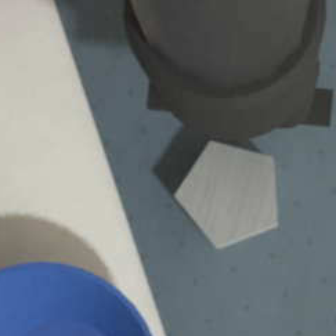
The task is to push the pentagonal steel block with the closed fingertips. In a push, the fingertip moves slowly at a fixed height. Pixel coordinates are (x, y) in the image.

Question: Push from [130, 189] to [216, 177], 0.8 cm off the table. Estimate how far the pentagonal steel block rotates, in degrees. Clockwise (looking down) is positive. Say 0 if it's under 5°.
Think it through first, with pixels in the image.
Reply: In the image, it goes mostly right.
The center of mass is at [231, 195].
The push's line passes above the center of mass.
Pushing right, above the center of mass, turns it clockwise.
Answer: 15
